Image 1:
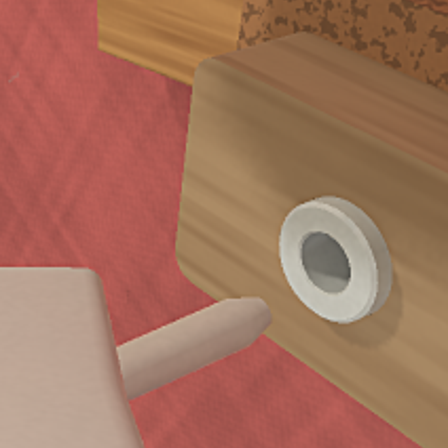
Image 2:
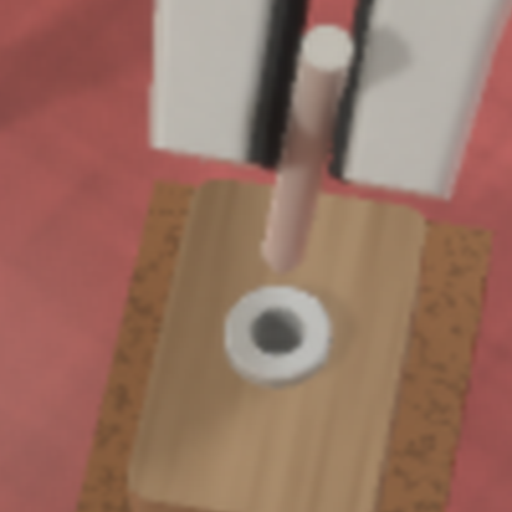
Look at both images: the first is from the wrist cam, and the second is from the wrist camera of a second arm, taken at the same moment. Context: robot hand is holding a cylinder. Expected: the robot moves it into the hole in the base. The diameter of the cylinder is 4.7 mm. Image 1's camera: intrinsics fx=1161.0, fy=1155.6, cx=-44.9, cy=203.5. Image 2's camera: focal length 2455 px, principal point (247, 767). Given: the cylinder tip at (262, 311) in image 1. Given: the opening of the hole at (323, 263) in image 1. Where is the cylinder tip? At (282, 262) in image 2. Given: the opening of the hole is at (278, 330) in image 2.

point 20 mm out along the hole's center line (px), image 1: (163, 330)
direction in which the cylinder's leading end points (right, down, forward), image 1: [0.89, -0.33, 0.31]
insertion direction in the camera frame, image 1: [0.85, -0.27, 0.45]
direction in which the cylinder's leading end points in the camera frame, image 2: [-0.08, 0.25, 0.97]
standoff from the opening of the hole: 10 mm
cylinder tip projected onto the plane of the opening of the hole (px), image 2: (282, 312)
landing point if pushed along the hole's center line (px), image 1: (343, 277)
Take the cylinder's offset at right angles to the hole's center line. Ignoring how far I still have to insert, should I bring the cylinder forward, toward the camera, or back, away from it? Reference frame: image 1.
I should bring it back.
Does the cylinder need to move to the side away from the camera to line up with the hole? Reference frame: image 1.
Yes
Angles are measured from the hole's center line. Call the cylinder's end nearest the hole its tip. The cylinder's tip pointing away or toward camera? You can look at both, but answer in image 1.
toward
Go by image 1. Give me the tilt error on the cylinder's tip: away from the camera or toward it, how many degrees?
Toward the camera, 8.6°
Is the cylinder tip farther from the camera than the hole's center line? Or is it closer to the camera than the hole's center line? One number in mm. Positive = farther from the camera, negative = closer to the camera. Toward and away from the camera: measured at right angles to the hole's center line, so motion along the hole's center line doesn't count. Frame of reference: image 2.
2
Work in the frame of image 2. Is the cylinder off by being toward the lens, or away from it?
Away from the lens, 2 mm.
